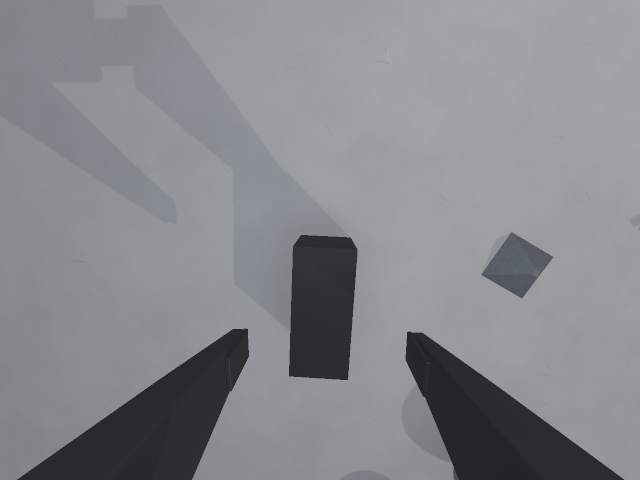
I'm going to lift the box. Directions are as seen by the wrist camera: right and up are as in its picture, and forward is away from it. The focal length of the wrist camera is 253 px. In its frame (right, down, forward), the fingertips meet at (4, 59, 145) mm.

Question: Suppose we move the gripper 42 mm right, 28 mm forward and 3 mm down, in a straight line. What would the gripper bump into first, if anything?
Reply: The box

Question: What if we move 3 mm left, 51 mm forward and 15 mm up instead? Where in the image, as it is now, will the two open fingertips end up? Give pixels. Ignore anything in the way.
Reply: (263, 296) and (380, 298)

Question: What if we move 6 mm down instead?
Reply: (248, 353) and (406, 356)
